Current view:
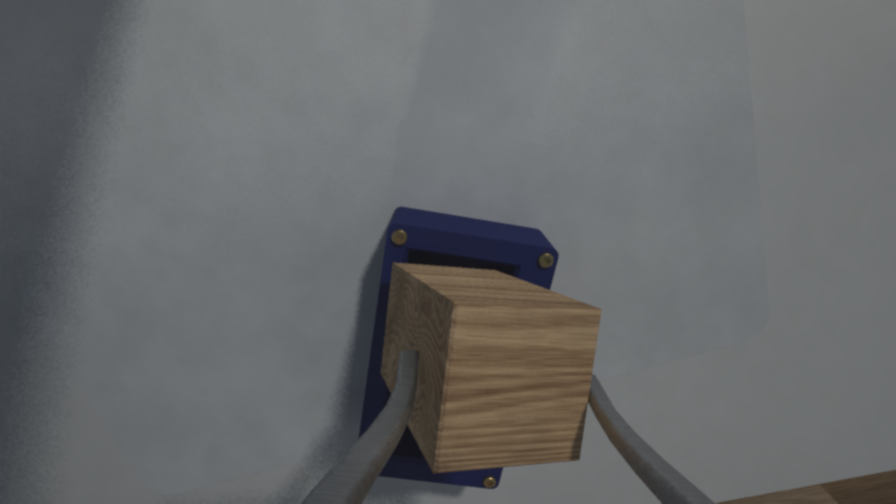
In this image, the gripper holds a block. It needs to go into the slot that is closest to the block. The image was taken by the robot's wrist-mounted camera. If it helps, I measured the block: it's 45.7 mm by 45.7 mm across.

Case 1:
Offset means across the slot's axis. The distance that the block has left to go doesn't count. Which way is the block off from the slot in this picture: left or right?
left
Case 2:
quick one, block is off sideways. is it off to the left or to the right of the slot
to the left
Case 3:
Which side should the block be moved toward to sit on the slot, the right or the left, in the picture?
right
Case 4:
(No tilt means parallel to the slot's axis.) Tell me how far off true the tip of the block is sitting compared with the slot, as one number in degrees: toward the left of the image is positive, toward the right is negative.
18°
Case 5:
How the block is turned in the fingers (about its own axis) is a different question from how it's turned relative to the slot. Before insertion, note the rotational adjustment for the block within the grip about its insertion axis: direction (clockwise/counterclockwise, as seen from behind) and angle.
Clockwise, 2°
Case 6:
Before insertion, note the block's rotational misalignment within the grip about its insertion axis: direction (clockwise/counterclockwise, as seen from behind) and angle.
Counterclockwise, 2°
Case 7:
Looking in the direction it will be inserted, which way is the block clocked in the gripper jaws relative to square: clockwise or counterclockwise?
Counterclockwise
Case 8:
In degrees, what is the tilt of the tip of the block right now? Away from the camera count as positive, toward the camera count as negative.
+10°
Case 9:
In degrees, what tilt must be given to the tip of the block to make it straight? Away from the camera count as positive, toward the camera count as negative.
-10°
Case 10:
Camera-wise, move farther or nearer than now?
Farther
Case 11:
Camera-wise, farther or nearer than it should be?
Nearer
